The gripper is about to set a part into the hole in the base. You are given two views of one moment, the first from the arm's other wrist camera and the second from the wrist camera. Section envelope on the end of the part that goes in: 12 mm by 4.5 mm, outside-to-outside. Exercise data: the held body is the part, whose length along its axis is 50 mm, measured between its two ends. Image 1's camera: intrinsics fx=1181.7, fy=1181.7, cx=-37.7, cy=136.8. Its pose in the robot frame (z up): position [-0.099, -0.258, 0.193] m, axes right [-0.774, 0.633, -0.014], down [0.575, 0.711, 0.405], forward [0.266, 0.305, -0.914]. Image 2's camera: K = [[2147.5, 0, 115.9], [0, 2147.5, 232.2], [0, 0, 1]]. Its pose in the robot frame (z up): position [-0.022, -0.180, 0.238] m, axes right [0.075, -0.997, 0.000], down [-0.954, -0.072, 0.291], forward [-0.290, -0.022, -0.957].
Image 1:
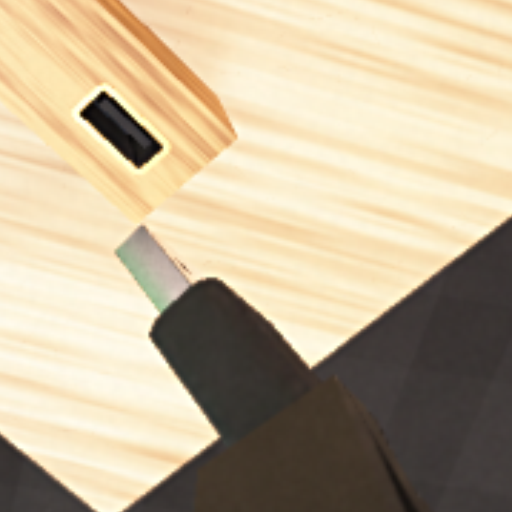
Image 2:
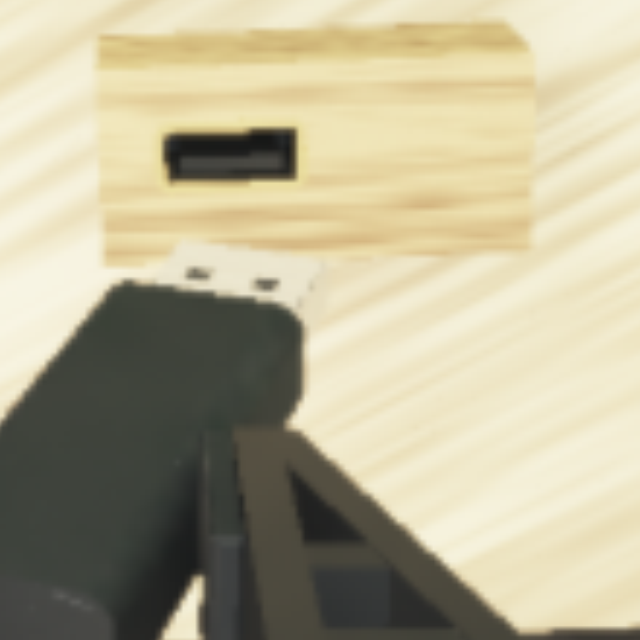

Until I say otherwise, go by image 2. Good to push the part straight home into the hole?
Not yet. Swing the part's rear end 22.3° right and 4.7° closer to the camera, pivoting on its tip. Roll it 2.3° counterclockwise, as seen from its rear end. Then guide it straight in.
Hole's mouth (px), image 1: (121, 130)
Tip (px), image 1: (156, 260)
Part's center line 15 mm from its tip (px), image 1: (225, 348)
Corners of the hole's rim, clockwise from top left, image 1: (76, 113), (103, 88), (165, 147), (138, 170)
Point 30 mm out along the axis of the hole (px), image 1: (149, 233)
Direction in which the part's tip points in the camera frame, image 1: [-0.34, -0.52, 0.79]
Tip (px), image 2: (254, 273)
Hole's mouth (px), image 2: (230, 156)
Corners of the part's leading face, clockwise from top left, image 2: (181, 237), (329, 258), (328, 310), (182, 288)
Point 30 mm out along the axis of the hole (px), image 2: (249, 251)
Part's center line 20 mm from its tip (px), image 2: (168, 395)
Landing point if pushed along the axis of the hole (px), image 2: (230, 155)
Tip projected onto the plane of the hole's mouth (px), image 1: (121, 130)
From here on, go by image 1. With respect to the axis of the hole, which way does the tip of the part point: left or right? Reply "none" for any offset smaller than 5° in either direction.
Left
